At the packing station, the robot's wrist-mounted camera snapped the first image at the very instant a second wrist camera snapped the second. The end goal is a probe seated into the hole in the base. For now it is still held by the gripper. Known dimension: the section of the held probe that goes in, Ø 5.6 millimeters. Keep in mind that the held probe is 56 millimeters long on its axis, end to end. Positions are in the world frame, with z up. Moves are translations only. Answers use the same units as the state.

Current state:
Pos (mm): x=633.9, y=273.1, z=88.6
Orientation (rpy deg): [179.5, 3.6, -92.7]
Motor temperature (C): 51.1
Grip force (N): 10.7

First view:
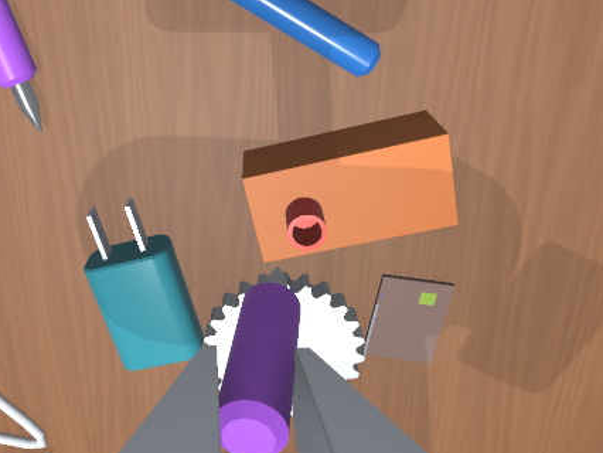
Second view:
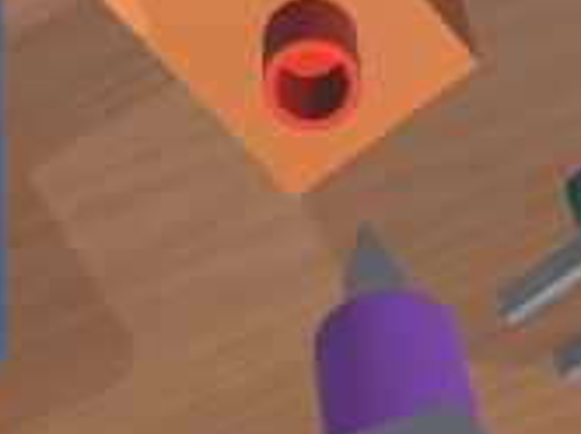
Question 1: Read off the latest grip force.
10.7 N

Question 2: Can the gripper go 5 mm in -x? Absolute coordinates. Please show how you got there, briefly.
Now at x=633.9, y=273.1, z=88.6
Move by x=-5.0, y=0.0, z=0.0
x: 633.9 - 5.0 = 628.9
y: 273.1 + 0.0 = 273.1
z: 88.6 + 0.0 = 88.6
So: x=628.9, y=273.1, z=88.6

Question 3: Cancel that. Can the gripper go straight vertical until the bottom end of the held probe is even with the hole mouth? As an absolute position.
x=633.9, y=273.1, z=71.6
